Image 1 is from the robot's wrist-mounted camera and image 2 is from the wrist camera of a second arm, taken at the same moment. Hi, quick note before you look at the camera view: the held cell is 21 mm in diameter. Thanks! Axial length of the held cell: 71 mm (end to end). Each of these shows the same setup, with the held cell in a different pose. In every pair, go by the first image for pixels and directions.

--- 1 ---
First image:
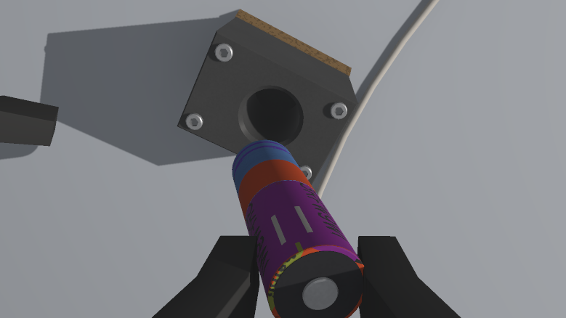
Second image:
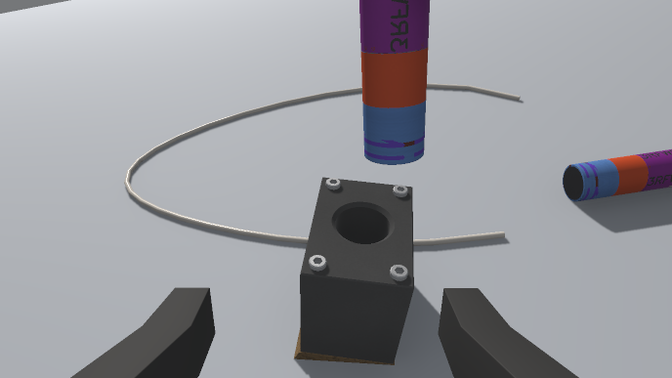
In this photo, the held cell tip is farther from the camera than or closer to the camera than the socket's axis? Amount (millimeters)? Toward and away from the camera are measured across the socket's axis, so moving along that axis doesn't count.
farther, 8 mm
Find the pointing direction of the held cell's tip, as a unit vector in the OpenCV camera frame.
[-0.25, -0.38, 0.89]

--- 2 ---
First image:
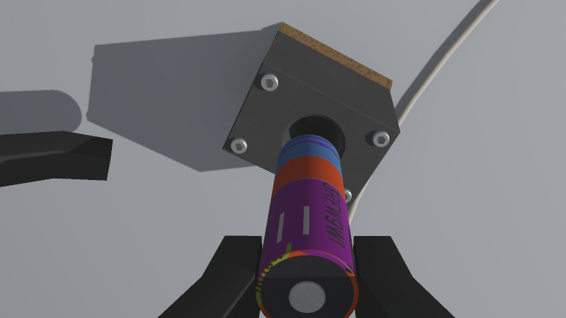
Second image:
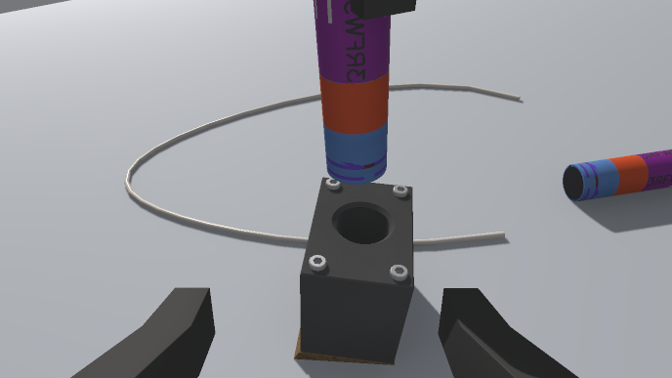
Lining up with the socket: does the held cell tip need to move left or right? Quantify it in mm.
right, 1 mm
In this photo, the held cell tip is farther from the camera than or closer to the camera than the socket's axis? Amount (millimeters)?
closer, 5 mm
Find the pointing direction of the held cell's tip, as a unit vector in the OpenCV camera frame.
[0.00, -0.42, 0.91]

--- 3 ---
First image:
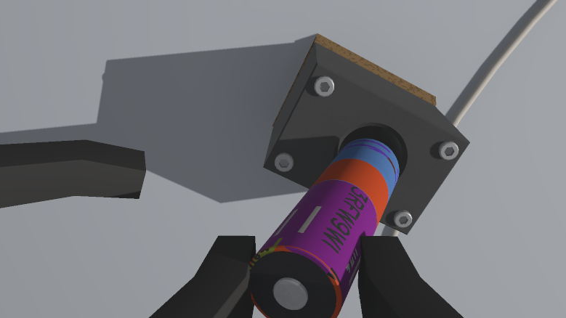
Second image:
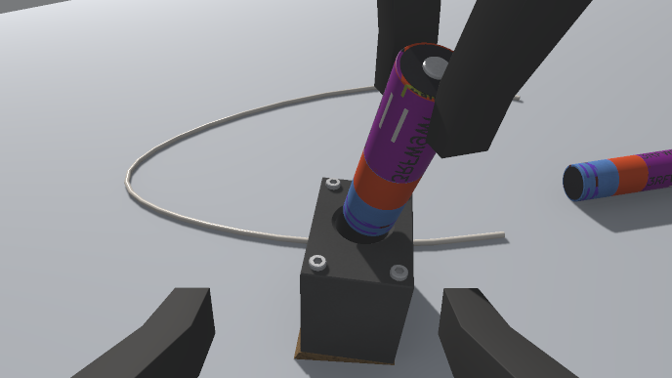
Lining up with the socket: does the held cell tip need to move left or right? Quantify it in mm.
right, 2 mm
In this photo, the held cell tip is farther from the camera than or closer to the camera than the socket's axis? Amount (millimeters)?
farther, 1 mm
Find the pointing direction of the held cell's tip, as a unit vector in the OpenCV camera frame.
[0.33, -0.39, 0.86]

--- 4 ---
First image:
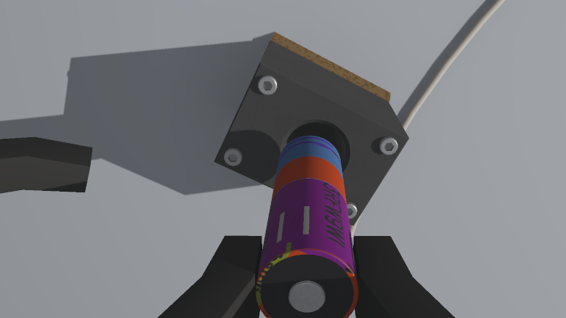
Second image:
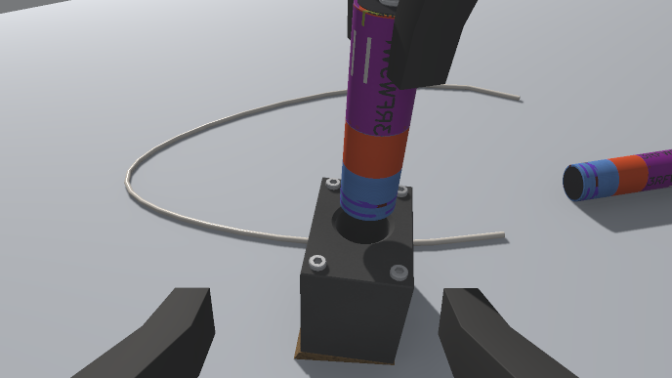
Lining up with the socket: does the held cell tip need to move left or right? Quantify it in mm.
right, 2 mm
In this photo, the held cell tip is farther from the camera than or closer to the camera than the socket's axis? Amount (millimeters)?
0 mm
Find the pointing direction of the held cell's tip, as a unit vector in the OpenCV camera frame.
[0.01, -0.41, 0.91]

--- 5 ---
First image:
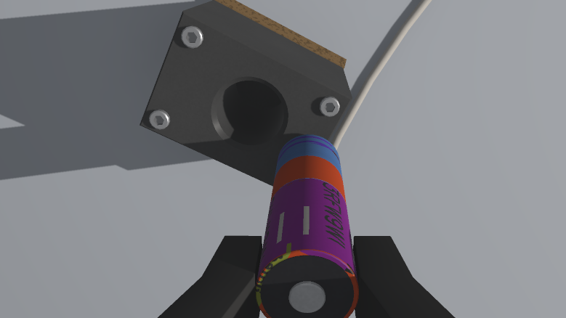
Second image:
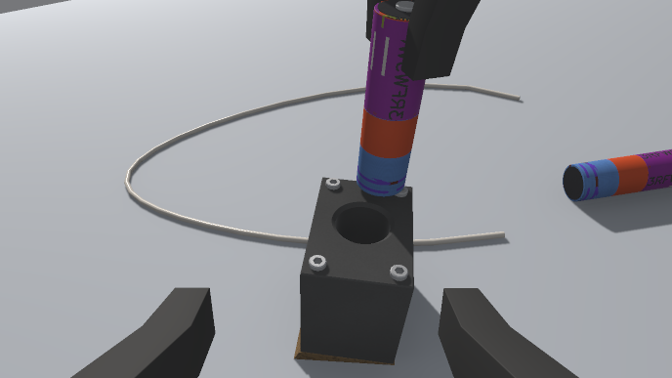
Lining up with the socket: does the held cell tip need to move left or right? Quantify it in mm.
left, 22 mm
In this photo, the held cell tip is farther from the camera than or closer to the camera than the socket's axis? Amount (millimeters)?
farther, 12 mm
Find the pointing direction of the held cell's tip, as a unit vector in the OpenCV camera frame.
[0.00, -0.42, 0.91]

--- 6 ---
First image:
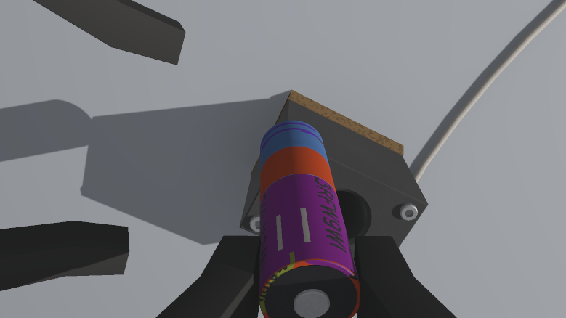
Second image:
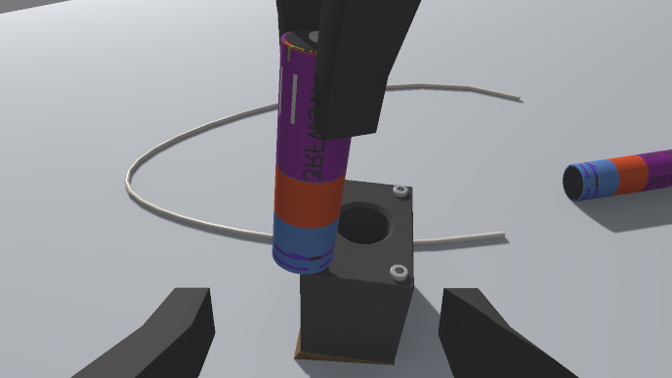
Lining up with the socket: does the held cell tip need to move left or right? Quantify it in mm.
right, 14 mm
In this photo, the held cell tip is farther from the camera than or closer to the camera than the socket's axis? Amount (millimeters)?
closer, 32 mm
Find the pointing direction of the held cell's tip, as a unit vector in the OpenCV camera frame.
[-0.09, -0.50, 0.86]
